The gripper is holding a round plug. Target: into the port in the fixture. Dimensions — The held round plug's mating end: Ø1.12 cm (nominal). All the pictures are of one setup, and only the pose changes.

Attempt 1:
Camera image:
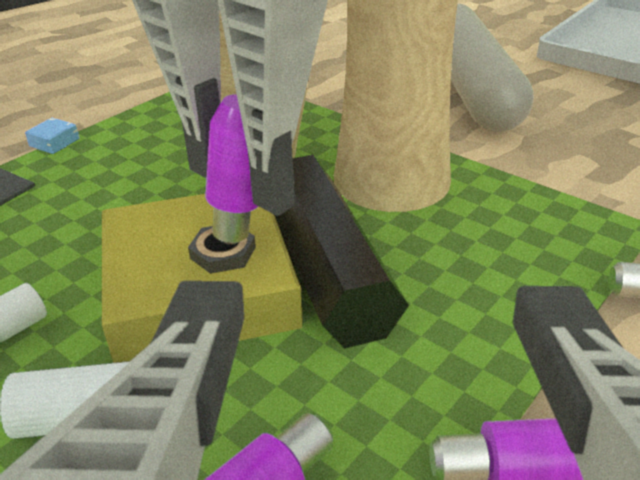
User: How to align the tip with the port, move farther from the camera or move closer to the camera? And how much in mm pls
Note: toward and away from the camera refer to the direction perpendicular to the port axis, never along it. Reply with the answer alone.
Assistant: 4.0 mm farther
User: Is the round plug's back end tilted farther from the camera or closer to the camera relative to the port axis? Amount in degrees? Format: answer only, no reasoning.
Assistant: 0.9 deg farther
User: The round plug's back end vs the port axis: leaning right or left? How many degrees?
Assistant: 10.1 deg right
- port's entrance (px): (221, 241)
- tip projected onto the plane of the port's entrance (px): (231, 247)
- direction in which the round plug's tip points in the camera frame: [-0.15, 0.81, 0.56]

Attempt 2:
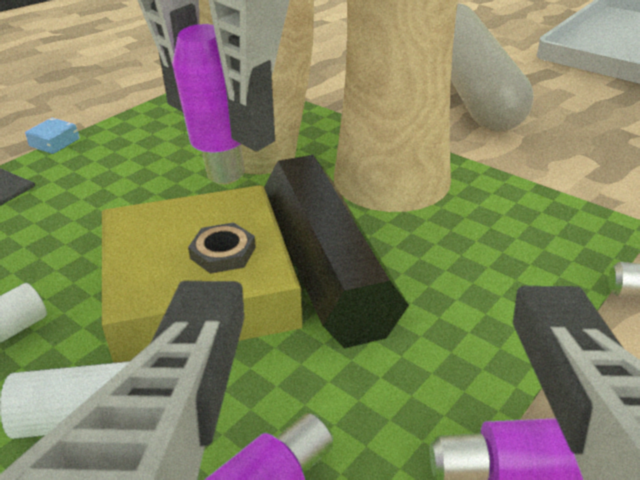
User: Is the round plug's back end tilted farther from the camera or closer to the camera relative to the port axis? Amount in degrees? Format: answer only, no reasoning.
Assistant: 3.3 deg closer
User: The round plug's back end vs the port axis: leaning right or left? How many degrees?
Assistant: 3.3 deg left
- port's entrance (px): (221, 241)
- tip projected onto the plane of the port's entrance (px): (234, 240)
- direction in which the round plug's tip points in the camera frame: [0.06, 0.75, 0.66]

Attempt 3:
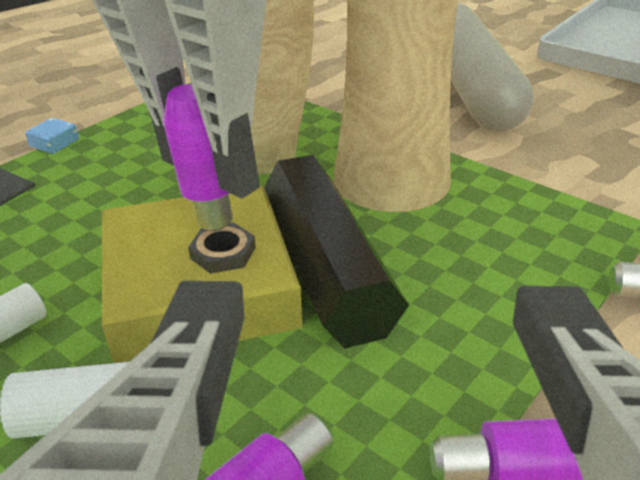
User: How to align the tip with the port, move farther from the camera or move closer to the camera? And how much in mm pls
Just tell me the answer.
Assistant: 1.3 mm closer
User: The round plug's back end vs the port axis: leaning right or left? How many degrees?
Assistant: 3.5 deg left
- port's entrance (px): (221, 241)
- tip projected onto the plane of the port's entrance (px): (218, 239)
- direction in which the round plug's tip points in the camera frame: [0.08, 0.79, 0.61]

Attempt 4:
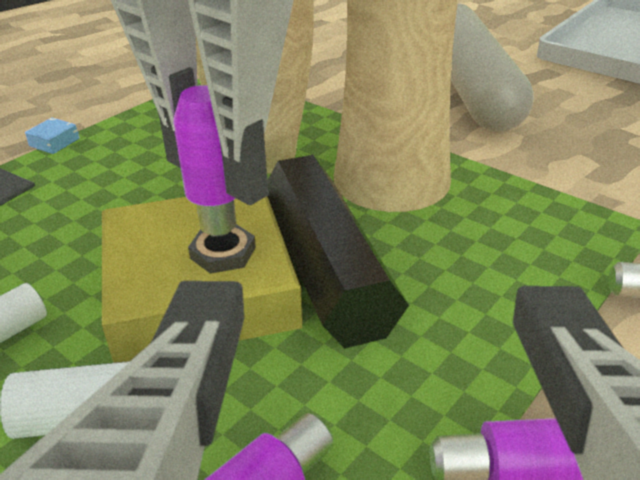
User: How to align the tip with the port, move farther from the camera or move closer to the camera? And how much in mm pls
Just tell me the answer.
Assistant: 3.4 mm farther
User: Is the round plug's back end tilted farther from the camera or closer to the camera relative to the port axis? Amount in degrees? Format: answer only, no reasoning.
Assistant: 0.2 deg closer
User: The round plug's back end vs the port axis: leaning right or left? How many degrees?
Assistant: 0.2 deg right
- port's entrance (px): (221, 241)
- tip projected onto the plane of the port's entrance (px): (221, 248)
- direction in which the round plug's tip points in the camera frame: [0.01, 0.79, 0.61]

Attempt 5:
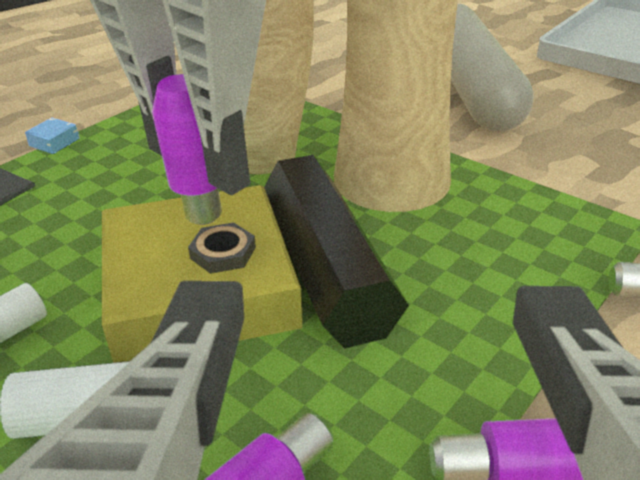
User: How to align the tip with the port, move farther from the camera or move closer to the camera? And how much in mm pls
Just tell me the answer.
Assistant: 0.5 mm farther
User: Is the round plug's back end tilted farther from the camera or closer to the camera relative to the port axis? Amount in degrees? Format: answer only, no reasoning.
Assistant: 1.6 deg closer
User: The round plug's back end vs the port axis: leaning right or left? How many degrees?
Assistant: 1.9 deg left
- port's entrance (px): (221, 241)
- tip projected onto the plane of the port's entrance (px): (208, 244)
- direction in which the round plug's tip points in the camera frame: [0.04, 0.77, 0.63]

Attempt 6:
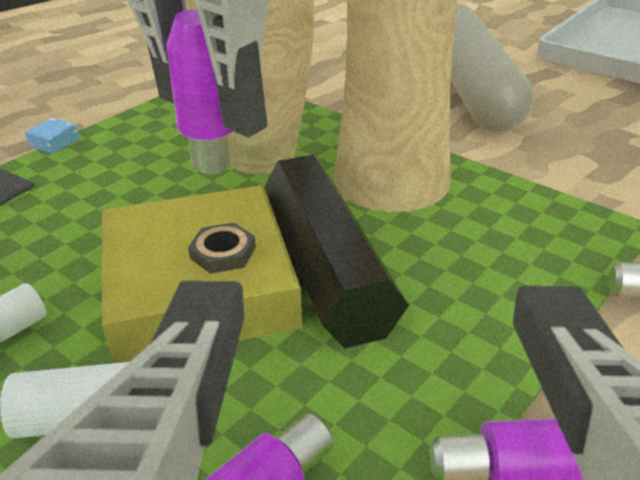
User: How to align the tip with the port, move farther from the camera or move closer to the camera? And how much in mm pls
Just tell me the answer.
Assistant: 0.1 mm farther
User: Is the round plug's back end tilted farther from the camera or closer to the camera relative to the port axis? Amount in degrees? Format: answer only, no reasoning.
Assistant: 2.8 deg closer
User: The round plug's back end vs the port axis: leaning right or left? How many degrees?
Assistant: 1.9 deg right
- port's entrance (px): (221, 241)
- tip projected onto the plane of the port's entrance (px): (221, 241)
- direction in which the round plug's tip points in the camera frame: [-0.02, 0.77, 0.64]

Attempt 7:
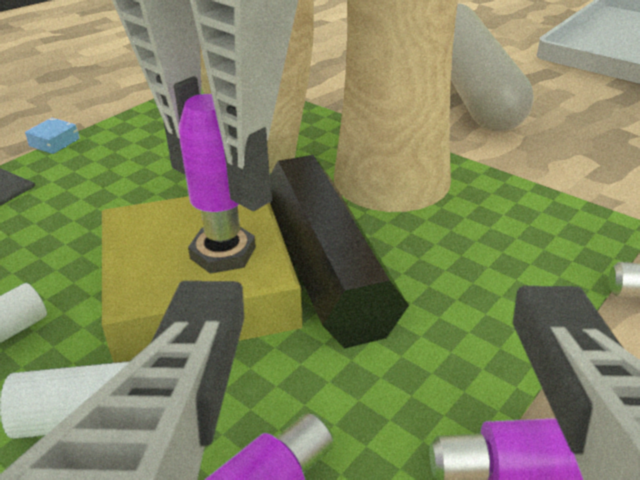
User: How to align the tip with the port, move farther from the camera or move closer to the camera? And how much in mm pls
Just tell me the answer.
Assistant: 1.7 mm farther
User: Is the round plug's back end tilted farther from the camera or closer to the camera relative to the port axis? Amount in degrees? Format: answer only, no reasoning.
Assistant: 0.0 deg
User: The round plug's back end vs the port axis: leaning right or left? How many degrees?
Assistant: 0.0 deg
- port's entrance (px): (221, 241)
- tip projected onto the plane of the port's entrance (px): (224, 244)
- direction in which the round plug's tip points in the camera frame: [0.02, 0.80, 0.61]

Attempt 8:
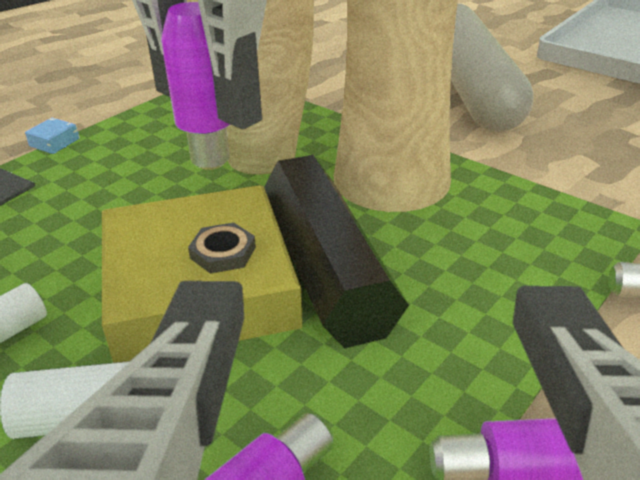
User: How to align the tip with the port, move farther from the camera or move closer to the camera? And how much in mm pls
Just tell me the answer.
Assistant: 0.0 mm
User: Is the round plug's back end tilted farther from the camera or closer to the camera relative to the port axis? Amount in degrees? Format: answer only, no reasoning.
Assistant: 0.0 deg
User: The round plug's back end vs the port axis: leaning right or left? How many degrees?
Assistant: 0.0 deg
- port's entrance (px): (221, 241)
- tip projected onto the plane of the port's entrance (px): (221, 241)
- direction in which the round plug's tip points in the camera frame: [0.02, 0.80, 0.61]
